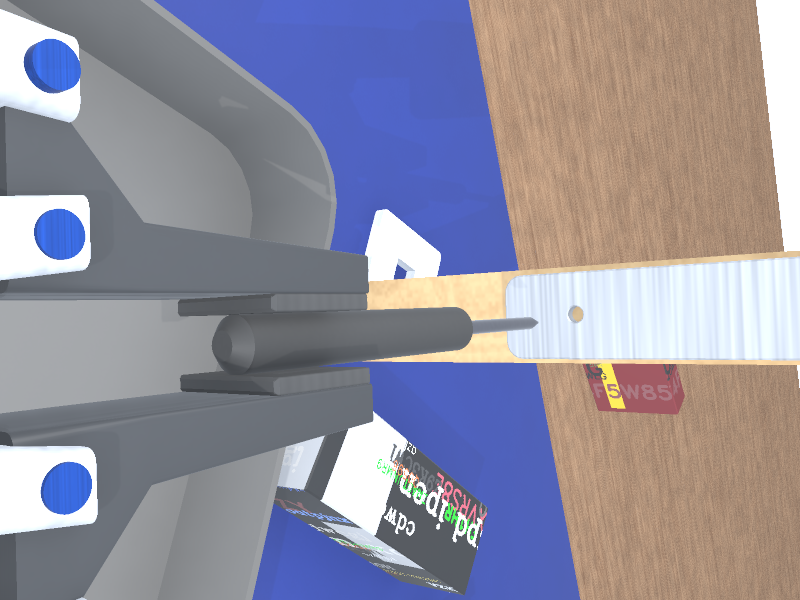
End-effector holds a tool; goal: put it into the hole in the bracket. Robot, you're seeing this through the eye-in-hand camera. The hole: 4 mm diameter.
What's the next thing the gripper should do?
Move the tool 1 mm toward the top of the picture and 5 mm to the far side. Then push it straight in.
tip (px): (537, 322)
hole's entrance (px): (575, 314)
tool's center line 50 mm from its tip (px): (394, 333)
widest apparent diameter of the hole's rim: 16 px
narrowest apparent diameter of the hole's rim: 15 px
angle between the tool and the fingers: 1°
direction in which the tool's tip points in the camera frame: [0.60, -0.01, 0.80]
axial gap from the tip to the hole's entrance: 30 mm
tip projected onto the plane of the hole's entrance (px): (595, 318)
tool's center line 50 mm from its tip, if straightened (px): (392, 331)
